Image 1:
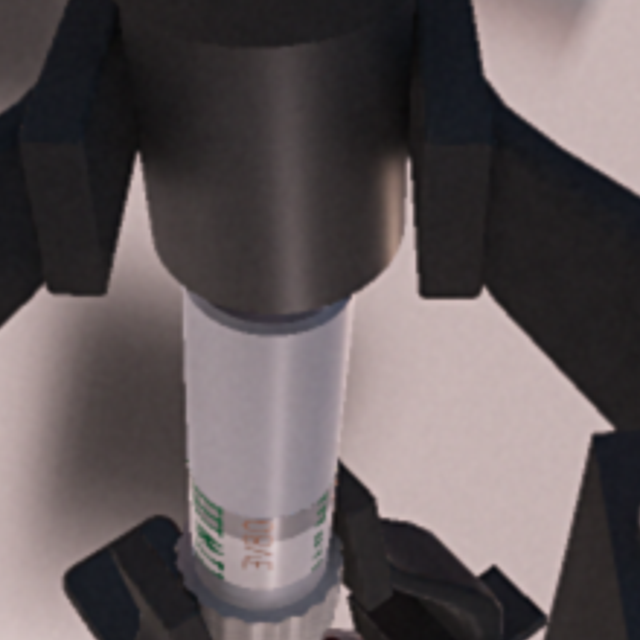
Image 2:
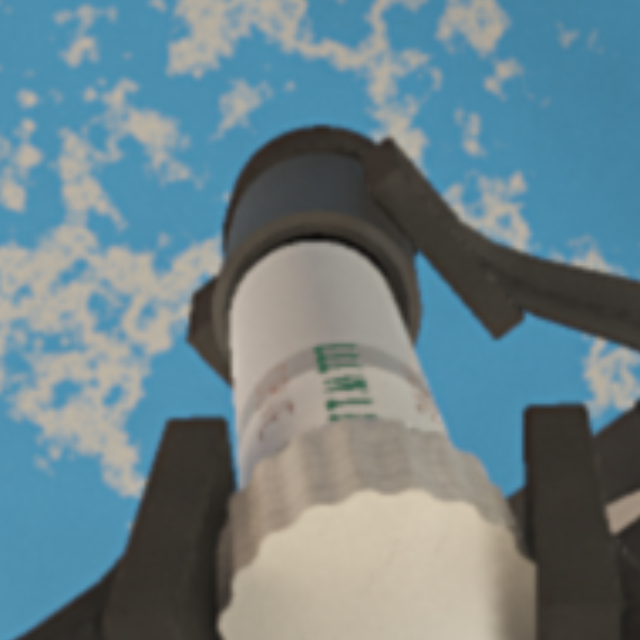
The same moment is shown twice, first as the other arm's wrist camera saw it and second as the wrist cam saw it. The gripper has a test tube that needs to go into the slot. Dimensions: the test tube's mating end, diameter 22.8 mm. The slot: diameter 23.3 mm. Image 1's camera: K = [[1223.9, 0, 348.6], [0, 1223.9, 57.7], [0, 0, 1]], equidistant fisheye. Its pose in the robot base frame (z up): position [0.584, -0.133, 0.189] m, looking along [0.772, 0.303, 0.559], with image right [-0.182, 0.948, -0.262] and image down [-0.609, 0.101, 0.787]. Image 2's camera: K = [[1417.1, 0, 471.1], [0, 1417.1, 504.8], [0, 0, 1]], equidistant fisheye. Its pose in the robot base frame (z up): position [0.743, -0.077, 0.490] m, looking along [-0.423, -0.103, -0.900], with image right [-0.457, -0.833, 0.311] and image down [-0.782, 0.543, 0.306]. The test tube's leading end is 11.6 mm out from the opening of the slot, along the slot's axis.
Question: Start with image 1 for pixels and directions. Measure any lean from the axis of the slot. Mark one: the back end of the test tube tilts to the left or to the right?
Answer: left
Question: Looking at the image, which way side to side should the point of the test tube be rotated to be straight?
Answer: Left
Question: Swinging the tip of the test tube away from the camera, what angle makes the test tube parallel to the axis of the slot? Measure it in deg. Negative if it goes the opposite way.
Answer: -3
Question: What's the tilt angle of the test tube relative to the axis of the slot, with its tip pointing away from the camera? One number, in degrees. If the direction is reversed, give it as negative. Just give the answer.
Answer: +3
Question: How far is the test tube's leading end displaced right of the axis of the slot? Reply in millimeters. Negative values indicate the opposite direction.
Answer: -1.4
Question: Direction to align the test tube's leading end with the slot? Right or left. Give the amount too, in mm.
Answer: 1.4 mm right
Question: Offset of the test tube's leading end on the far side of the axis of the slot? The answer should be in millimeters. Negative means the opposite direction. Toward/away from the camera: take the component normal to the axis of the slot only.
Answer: +2.8
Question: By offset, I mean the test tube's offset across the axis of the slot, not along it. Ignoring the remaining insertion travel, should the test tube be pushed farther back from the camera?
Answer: No.
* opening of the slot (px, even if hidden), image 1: (277, 217)
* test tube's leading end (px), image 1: (269, 266)
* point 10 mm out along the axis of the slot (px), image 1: (281, 273)
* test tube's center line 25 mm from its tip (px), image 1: (265, 390)
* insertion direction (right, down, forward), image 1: [0.00, -0.80, -0.61]
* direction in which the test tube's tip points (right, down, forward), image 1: [0.07, -0.82, -0.56]
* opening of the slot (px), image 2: (317, 312)
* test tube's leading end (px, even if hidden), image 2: (312, 319)
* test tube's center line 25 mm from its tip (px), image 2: (327, 385)
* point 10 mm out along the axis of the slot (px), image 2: (316, 336)
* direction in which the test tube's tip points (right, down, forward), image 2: [-0.17, -0.44, 0.88]
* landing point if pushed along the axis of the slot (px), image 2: (313, 292)
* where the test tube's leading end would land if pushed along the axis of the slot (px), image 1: (265, 202)
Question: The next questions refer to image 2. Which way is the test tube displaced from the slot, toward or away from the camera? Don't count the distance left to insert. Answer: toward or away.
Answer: toward
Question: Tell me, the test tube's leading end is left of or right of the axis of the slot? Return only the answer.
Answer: left
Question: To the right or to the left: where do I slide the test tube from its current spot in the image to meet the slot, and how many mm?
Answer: To the right, 0.6 mm
